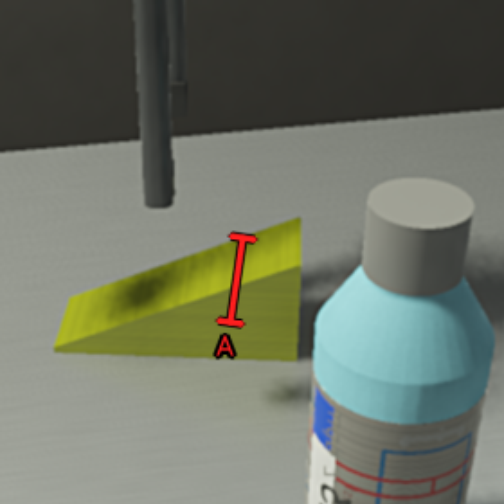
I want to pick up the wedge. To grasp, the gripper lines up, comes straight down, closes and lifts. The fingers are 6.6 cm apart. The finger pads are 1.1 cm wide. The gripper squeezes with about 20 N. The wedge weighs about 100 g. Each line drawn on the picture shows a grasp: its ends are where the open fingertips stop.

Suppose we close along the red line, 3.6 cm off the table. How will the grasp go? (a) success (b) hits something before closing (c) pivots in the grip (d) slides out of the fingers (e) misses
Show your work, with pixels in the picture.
Open fingertips: (230, 322) and (242, 237)
Way in: clear.
The fingers overlap it by 0.5 cm from their tips.
Width at the pads: 4.0 cm
Once gripped, the pads press on it head-on.
Weight: about 100 g
Center of mass: (212, 301), 1.2 cm horizontally from the middle of where it's gripped
The pads can hold that.
Answer: a
